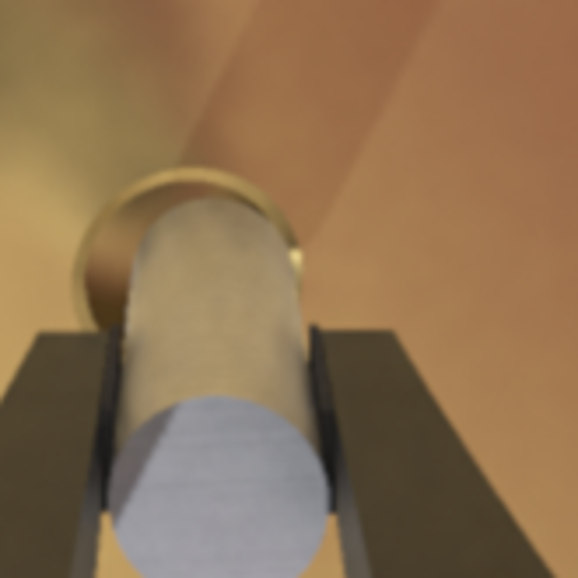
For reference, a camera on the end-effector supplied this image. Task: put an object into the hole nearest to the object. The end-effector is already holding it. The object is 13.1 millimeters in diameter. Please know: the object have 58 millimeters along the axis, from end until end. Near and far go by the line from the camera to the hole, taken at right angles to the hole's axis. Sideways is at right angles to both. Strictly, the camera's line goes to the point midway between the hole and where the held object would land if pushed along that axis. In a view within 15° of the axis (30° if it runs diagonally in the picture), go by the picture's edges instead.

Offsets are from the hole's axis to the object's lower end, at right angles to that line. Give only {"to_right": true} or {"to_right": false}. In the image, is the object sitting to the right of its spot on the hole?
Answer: {"to_right": true}

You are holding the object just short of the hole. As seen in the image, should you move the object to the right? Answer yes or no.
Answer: No

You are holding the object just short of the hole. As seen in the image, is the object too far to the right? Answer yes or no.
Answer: Yes

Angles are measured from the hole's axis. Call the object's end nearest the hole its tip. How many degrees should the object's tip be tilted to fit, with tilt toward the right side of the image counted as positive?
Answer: -7°

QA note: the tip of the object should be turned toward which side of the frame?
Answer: Left

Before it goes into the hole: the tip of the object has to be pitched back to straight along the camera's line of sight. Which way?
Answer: Toward the lens

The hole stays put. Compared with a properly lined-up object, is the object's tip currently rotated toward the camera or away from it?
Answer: The tip is rotated 11° away from the camera.

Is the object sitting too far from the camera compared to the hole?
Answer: No
